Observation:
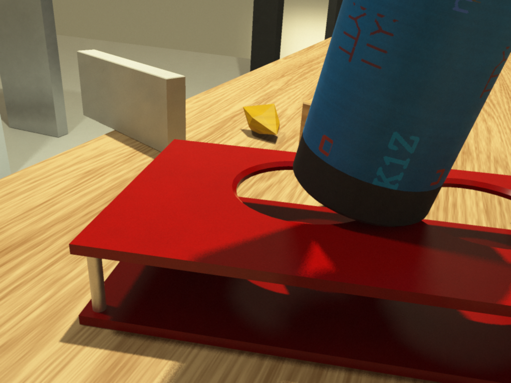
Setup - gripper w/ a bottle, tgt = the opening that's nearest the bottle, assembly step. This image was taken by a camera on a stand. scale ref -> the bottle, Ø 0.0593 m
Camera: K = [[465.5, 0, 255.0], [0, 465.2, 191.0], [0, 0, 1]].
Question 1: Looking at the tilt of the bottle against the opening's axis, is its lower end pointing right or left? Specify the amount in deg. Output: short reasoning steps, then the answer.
Lower end at (358, 186)
50 mm back along its center line: (404, 74)
If it were straight, that would be at (378, 67)
The difference has a component of 25.4 px right
At about 2.74 px/mm, that's 25.4 / 2.74 = 9.3 mm
Its rear end leans asin(9.3 / 50) = 11° that way, so its lower end points left
So: 11 degrees left
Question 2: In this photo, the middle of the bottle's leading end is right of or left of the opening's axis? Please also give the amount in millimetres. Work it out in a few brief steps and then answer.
Lower end at (358, 186), opening at (305, 188)
Gap along the axis ≈ 5.6 mm
Pushed straight in, it lands at (356, 198)
Its miss has a component of 52.4 px right
Scale that way ≈ 2.31 px/mm
Offset = 52.4 / 2.31 = 22.7 mm
So: 22.7 mm right
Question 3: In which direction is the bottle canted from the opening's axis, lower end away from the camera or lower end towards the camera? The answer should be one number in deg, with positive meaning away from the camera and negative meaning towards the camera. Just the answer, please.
4
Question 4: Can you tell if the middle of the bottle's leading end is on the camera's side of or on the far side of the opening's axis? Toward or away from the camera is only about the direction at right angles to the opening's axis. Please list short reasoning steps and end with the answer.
Lower end at (358, 186), opening at (305, 188)
Gap along the axis ≈ 5.6 mm
Pushed straight in, it lands at (356, 198)
Its miss has a component of 3.4 px towards the camera
Scale that way ≈ 0.95 px/mm
Offset = 3.4 / 0.95 = 3.6 mm
So: camera's side
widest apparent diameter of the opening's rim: 140 px
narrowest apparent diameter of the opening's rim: 57 px
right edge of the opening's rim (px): (375, 197)
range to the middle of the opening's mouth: 20.9 cm
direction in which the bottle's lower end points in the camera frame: [-0.22, 0.83, 0.51]
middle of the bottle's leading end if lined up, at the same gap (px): (306, 176)
